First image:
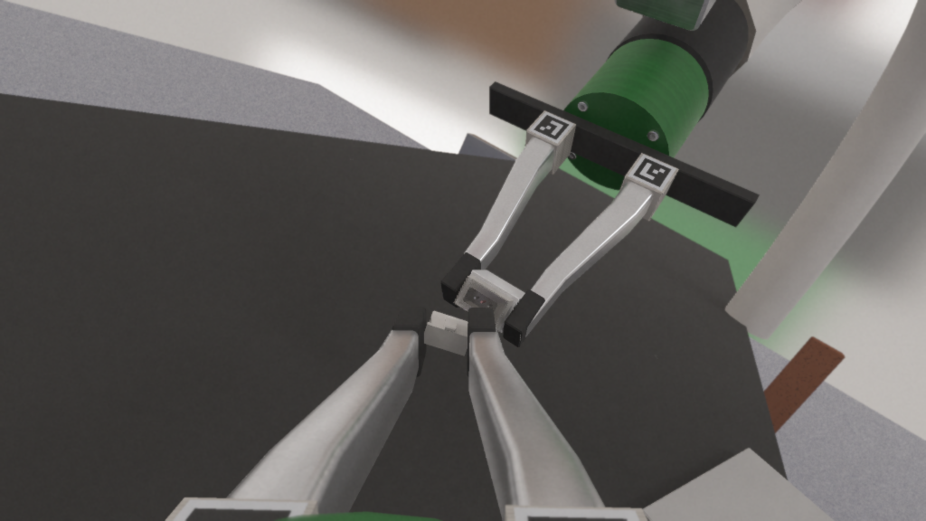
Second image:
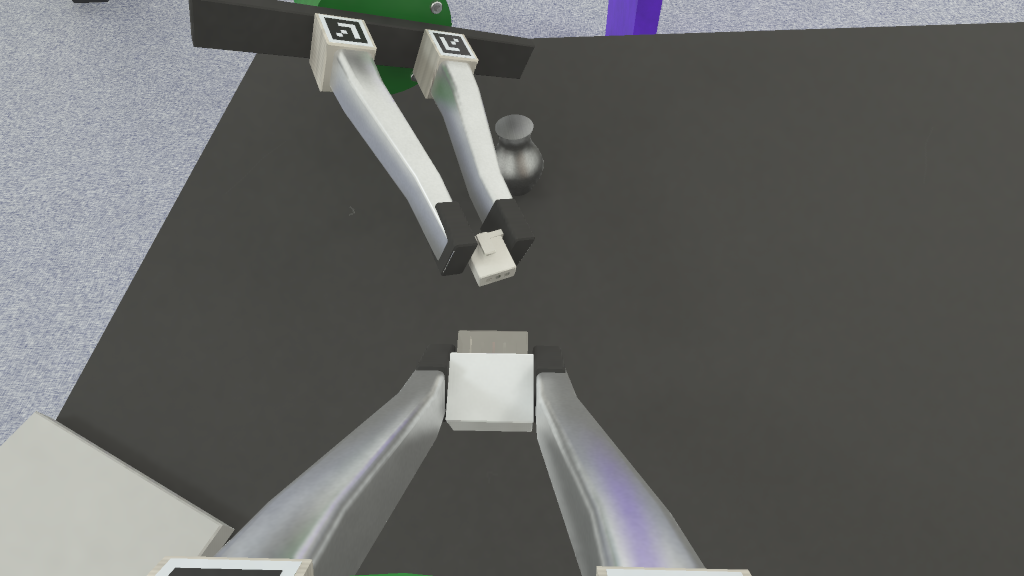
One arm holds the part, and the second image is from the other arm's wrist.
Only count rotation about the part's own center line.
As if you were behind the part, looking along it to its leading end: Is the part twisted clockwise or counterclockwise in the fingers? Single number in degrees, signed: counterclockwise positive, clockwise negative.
-18
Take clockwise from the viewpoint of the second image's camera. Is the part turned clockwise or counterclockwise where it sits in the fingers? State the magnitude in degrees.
Counterclockwise, 18°
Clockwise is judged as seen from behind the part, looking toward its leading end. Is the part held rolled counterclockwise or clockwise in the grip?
Clockwise
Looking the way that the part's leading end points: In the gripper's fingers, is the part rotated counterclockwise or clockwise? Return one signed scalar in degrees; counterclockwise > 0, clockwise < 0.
-18
